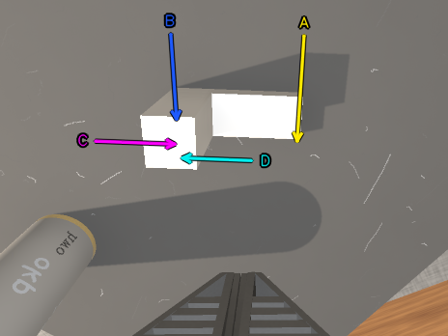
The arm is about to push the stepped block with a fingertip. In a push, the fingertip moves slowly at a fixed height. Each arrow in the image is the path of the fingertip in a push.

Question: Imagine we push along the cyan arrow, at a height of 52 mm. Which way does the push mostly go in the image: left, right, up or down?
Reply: left

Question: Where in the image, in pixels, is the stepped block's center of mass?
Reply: [206, 120]

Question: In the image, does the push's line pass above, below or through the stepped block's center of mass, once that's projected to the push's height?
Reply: Below it

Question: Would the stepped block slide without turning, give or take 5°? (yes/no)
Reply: no
